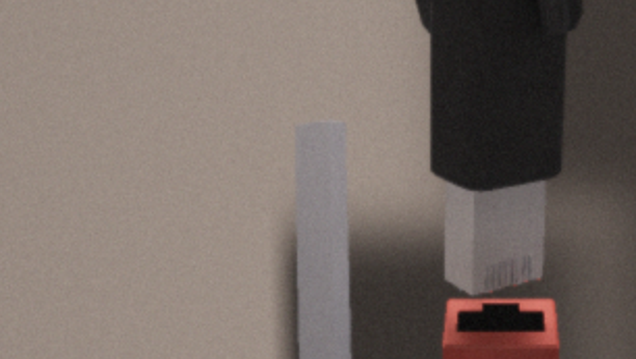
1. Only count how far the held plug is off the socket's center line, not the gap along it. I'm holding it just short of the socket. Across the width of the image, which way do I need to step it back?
To the right.

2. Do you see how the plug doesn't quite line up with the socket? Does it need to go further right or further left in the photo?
It needs to go further right.

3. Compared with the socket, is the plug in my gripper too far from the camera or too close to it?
It's too far from the camera.

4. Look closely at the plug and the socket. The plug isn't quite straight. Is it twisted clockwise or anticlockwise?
anticlockwise
